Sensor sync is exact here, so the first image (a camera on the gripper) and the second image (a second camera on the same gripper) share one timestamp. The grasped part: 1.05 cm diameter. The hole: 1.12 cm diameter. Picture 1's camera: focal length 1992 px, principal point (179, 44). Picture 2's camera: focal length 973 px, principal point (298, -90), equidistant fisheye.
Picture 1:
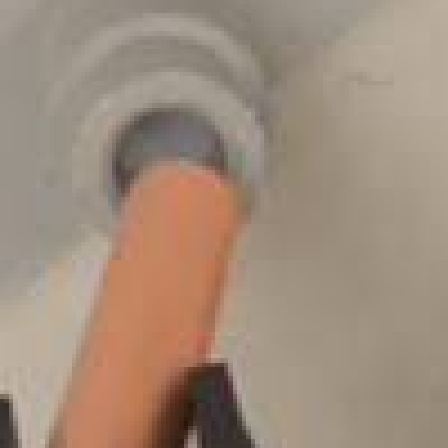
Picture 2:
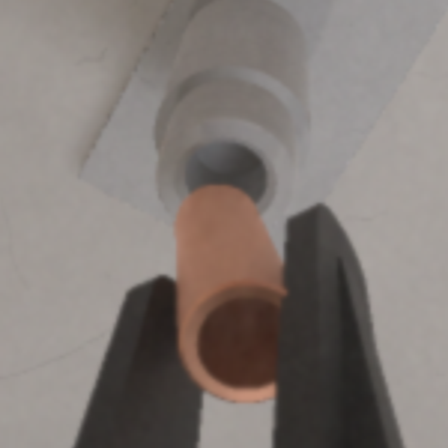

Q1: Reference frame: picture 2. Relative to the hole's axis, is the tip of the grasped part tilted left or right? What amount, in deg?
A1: 4° left
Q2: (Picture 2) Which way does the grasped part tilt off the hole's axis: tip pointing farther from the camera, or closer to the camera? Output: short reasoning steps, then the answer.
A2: If it were straight, the grasped part would be seen about 31° from end-on
It's seen about 12° from end-on
Its back end leans 31 - 12 = 19° closer to the camera, so its tip points farther from the camera
Answer: farther
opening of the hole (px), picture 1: (171, 168)
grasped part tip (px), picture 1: (182, 210)
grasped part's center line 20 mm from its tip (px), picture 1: (143, 351)
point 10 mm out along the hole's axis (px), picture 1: (179, 205)
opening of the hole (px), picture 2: (225, 182)
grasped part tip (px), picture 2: (217, 226)
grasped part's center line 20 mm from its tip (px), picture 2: (227, 265)
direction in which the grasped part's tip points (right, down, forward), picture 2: [-0.13, 0.12, 0.98]
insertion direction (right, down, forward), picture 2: [0.00, -0.21, 0.98]
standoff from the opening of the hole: 11.3 mm
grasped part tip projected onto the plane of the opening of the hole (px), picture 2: (224, 183)
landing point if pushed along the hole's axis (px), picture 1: (173, 168)
